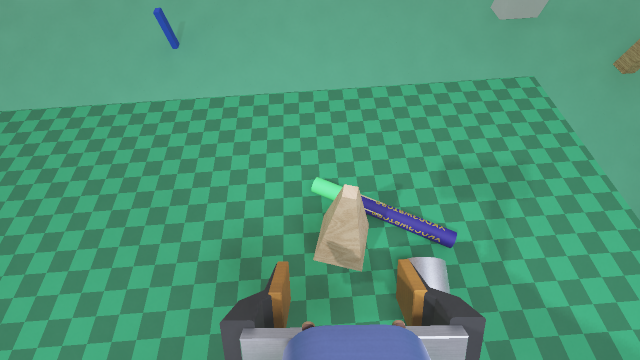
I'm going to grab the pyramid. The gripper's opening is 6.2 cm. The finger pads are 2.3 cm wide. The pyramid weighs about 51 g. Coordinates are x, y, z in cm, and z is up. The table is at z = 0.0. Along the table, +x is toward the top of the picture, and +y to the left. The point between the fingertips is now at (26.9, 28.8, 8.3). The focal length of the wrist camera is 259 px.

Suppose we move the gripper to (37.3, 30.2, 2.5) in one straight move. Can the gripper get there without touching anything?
No

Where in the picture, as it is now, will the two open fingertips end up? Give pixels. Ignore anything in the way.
(289, 177) and (352, 176)

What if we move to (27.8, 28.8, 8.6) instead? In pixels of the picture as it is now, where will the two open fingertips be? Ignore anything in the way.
(290, 263) and (395, 261)

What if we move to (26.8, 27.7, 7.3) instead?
(310, 284) and (411, 283)

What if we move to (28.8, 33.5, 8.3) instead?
(216, 247) and (315, 245)

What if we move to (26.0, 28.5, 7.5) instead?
(295, 298) and (400, 296)

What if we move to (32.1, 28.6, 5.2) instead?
(300, 216) and (379, 214)

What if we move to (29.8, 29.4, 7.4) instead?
(285, 236) and (378, 235)

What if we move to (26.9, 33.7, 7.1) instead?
(213, 284) and (312, 282)
